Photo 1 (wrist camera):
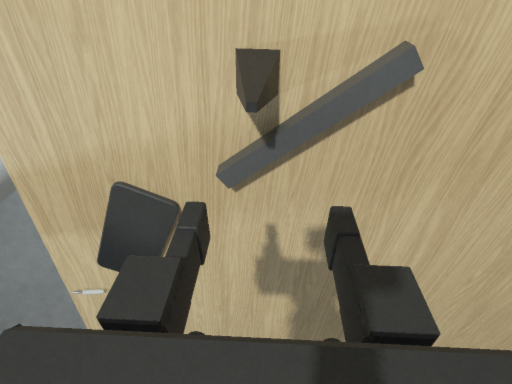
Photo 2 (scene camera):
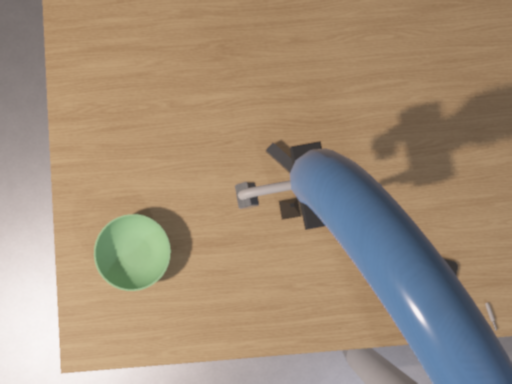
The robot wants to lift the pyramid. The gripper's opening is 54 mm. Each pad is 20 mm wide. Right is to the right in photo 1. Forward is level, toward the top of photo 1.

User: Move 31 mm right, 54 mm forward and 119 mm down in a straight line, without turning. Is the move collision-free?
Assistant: No.
